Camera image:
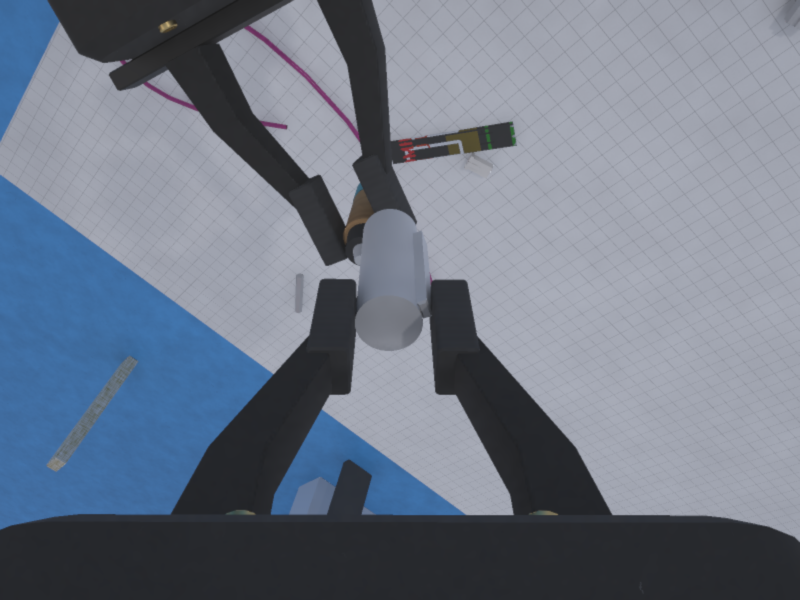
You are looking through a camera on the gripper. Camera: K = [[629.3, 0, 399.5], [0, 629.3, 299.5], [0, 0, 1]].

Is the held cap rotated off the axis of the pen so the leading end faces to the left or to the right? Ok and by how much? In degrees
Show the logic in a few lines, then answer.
Leading end at (390, 233)
30 mm back along its center line: (389, 288)
If it were straight, that would be at (378, 294)
The difference has a component of 9.0 px to the right
At about 3.99 px/mm, that's 9.0 / 3.99 = 2.3 mm
Its rear end leans asin(2.3 / 30) = 4° that way, so its leading end points to the left
Answer: left, 4 degrees
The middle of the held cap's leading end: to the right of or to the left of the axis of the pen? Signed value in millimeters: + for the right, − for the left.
7.0
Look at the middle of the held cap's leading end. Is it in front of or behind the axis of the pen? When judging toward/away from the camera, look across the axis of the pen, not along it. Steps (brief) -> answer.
Leading end at (390, 233), pen at (360, 260)
Gap along the axis ≈ 5.3 mm
Pushed straight on, it lands at (392, 224)
Its miss has a component of 42.6 px toward the viewer
Scale that way ≈ 2.79 px/mm
Offset = 42.6 / 2.79 = 15.3 mm
Answer: in front
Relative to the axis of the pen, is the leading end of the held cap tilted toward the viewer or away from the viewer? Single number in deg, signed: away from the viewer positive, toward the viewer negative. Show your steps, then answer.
If it were straight, the held cap would be seen about 31° from end-on
It's seen about 27° from end-on
Its rear end leans 31 - 27 = 4° toward the viewer, so its leading end points away from the viewer
Answer: 4
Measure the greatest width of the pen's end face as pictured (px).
12 px
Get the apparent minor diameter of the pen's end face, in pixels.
10 px
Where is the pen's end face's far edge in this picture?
(359, 265)
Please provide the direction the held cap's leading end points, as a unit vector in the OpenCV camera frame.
[-0.01, -0.55, 0.84]
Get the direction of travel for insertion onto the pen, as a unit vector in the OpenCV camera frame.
[0.08, -0.60, 0.80]
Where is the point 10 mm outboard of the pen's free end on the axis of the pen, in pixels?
(355, 279)
